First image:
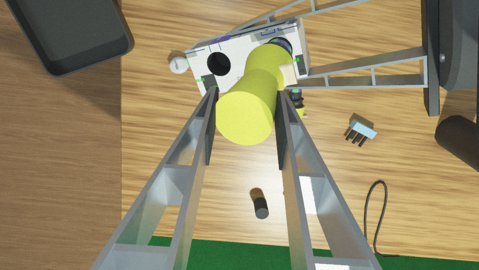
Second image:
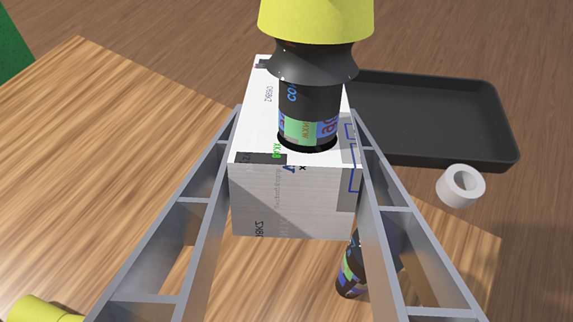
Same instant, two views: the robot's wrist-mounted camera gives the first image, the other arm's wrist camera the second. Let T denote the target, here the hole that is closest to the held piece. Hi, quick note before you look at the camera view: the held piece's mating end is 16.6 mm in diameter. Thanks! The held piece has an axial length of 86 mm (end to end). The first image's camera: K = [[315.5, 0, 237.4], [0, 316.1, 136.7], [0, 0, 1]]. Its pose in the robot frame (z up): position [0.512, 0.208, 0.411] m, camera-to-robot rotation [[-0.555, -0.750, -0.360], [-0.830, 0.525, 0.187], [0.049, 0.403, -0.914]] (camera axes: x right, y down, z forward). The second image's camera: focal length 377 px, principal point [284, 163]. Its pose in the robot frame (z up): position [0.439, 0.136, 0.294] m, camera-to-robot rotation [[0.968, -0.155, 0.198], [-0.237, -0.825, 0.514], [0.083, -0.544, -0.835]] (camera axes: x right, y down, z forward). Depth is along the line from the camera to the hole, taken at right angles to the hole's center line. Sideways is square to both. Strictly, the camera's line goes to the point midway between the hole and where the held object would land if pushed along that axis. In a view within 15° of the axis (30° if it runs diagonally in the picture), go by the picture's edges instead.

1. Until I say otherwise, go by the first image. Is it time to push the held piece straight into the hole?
Yes. It's lined up and straight, so guide it straight in.
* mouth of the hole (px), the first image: [278, 50]
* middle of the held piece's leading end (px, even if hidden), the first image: [278, 51]
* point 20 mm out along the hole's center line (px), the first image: [273, 61]
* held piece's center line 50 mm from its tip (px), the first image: [261, 83]
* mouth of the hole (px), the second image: [307, 136]
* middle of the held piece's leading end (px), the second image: [307, 130]
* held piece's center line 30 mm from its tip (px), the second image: [315, 20]
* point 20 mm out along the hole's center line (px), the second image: [312, 69]
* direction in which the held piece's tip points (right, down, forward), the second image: [-0.03, 0.81, 0.59]
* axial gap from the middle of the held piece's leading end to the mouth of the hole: 2.0 mm
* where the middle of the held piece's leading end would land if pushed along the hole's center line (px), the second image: [306, 136]
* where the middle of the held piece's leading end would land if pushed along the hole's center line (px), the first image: [278, 50]
